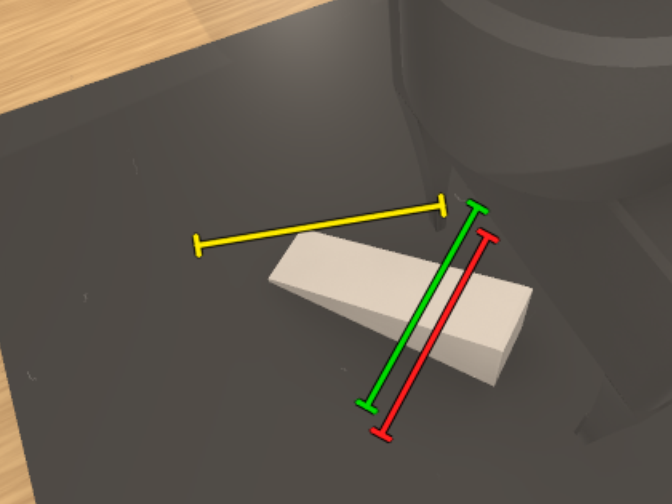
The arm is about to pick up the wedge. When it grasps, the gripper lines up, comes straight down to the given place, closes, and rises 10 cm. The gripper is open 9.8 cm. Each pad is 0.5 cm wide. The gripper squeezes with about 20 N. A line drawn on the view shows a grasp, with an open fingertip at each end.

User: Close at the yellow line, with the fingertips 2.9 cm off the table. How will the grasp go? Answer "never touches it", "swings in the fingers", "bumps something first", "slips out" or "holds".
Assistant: never touches it
